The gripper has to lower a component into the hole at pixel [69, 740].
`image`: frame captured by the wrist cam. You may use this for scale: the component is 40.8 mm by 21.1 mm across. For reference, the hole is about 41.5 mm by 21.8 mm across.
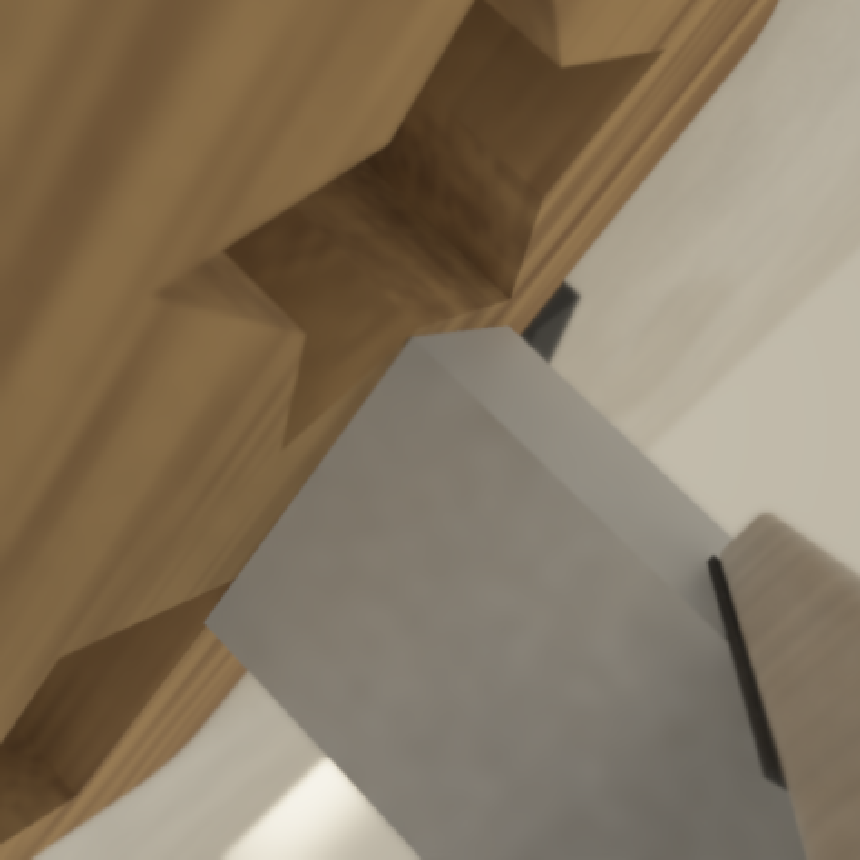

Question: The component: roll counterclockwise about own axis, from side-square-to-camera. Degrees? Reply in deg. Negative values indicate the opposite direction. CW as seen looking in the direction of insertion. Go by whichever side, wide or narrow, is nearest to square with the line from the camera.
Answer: 33.0
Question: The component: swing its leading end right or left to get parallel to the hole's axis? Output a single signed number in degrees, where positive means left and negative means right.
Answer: -0.3
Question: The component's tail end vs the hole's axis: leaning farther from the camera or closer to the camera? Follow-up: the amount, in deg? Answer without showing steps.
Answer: 0.0°
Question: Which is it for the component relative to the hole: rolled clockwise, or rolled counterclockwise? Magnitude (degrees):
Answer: 1.6° counterclockwise
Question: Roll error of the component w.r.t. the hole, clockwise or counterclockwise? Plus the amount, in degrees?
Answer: 1.6° counterclockwise
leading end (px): (361, 469)
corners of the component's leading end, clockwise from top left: (412, 336), (508, 325), (325, 560), (203, 622)
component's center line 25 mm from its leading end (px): (521, 631)
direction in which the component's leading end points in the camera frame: [-0.72, -0.68, 0.13]
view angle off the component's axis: 73.8°
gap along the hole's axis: 0.3 mm
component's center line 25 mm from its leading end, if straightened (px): (520, 632)
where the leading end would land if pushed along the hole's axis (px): (359, 467)
